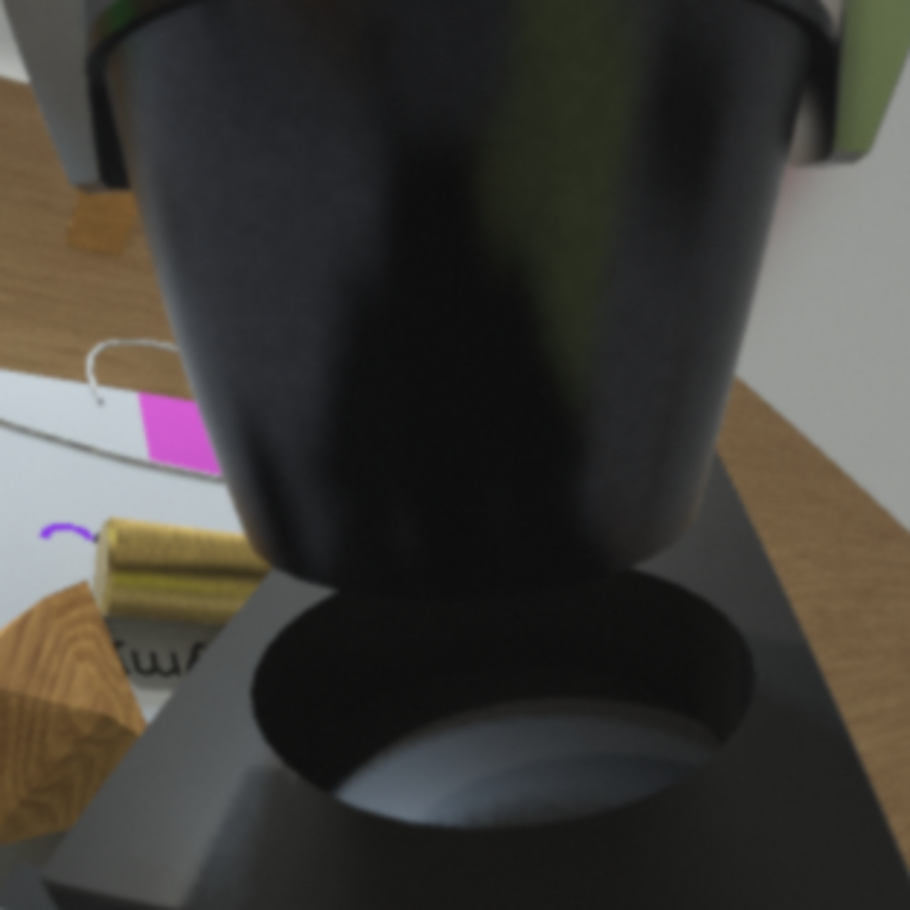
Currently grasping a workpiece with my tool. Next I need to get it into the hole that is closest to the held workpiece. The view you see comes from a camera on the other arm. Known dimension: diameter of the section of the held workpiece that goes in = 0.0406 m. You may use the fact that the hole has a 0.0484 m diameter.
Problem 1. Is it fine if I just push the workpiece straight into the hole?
Yes. It's lined up and straight, so push it straight in.
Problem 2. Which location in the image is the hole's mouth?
(500,655)
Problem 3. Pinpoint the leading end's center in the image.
(470,497)
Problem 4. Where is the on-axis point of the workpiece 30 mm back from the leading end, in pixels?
(458,153)
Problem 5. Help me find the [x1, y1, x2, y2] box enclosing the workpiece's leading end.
[245, 436, 698, 599]
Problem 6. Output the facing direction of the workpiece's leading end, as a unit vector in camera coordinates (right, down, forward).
[0.00, 0.94, 0.34]
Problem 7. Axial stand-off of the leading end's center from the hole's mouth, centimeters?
1.57 cm
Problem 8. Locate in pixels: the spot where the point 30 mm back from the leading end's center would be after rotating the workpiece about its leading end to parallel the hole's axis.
(459,153)
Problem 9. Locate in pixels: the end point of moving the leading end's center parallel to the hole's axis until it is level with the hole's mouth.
(480,649)
